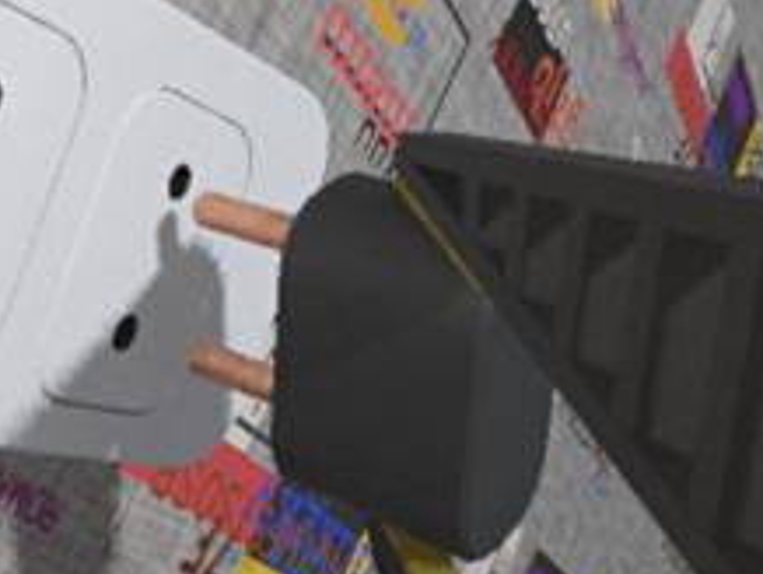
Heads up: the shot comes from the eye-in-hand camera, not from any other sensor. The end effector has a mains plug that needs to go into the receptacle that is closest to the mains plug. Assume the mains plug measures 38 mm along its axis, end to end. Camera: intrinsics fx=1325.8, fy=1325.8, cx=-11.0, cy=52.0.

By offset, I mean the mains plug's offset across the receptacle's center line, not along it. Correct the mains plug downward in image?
No
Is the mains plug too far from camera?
Yes
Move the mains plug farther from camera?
No
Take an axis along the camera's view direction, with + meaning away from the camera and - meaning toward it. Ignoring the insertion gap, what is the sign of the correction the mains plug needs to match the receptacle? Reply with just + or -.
-
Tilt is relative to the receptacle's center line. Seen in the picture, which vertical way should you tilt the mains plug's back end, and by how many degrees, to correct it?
Down, 2°
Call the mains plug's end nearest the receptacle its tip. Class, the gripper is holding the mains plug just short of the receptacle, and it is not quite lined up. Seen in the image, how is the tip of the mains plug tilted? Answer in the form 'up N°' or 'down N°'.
down 2°
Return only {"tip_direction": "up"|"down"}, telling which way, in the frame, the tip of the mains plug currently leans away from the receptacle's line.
{"tip_direction": "down"}
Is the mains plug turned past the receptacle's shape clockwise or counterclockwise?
counterclockwise
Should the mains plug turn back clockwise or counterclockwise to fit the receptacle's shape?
clockwise
